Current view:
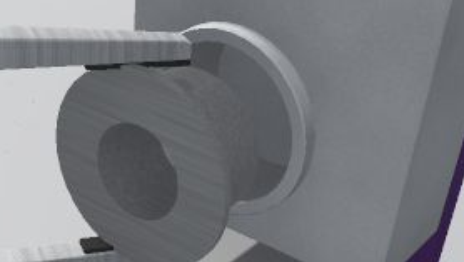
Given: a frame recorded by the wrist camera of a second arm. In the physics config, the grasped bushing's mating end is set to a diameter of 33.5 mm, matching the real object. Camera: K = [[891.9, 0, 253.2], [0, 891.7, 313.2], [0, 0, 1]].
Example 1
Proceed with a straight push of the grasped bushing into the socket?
Yes. It's lined up and straight, so slide it straight in.
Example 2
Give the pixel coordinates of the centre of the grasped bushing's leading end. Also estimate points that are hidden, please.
(196,140)
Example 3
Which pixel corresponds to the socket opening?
(220,125)
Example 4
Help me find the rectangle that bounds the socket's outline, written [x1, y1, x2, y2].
[155, 41, 292, 203]
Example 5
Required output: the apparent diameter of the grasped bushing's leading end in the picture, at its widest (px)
150
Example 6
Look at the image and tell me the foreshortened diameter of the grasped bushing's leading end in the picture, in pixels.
110
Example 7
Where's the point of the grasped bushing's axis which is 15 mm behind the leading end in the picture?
(156,162)
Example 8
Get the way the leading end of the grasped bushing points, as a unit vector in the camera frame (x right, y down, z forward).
[0.54, -0.45, 0.71]
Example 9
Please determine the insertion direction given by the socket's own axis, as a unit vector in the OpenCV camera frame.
[0.54, -0.46, 0.71]
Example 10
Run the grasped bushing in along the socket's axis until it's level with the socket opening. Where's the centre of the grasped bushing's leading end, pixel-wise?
(218,128)
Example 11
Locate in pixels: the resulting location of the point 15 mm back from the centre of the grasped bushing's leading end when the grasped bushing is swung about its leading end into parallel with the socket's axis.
(155,162)
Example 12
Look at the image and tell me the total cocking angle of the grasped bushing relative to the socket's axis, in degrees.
0
